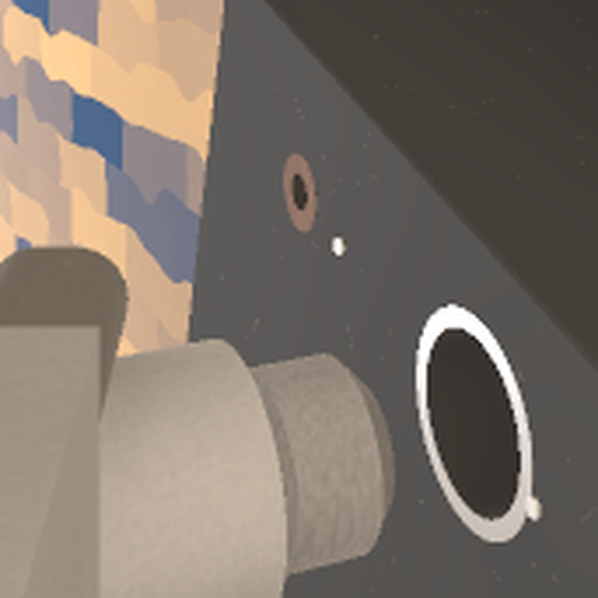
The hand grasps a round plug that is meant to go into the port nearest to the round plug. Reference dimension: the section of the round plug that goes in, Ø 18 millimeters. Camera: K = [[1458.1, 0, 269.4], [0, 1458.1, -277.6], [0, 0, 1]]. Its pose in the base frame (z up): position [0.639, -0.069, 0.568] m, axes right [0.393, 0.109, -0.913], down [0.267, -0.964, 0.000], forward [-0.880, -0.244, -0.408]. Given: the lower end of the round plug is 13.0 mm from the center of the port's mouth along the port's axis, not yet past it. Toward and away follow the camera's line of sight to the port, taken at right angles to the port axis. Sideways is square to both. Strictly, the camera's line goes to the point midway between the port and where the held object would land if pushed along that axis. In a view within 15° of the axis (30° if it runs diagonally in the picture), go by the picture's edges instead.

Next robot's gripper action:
Shift the round plug 1 mm to the far side. Then push it straight in.

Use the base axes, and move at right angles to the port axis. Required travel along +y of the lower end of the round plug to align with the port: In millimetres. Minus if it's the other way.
-1

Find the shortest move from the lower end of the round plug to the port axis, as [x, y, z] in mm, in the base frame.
[-0.8, -0.6, 0.0]

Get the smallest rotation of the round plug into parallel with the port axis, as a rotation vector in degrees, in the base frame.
[0, 0, 0]
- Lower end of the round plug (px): (363, 446)
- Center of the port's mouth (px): (470, 421)
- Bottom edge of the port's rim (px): (494, 520)
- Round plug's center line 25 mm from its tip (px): (122, 501)
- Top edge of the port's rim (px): (448, 327)
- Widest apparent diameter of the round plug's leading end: 141 px
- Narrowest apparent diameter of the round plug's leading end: 53 px
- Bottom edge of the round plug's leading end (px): (378, 517)
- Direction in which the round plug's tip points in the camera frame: [0.91, 0.00, 0.41]
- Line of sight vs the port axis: 61°
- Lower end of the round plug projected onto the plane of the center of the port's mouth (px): (475, 421)
